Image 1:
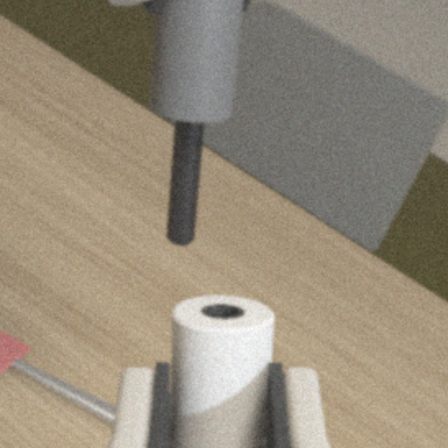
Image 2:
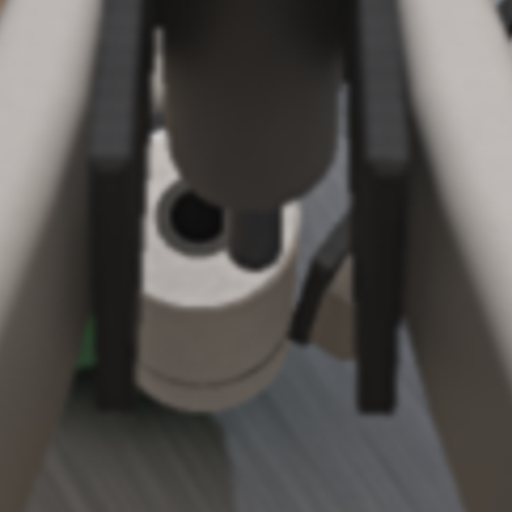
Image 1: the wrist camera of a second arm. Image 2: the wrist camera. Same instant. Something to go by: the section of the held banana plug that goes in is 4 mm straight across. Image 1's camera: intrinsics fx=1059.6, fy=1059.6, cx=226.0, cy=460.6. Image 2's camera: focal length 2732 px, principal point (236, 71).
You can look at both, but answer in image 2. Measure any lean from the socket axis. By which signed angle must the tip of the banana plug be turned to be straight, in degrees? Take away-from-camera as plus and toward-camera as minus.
+5.6°
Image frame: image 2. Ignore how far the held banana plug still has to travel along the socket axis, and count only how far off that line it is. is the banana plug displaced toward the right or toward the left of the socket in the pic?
toward the right
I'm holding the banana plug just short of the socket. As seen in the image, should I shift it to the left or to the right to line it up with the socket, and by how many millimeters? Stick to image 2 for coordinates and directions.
To the left, 4 mm
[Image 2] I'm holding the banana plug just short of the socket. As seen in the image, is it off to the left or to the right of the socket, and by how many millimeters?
To the right, 4 mm
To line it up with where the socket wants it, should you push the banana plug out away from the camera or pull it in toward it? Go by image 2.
Push out
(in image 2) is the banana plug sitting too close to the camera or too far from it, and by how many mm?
too close to the camera, 6 mm
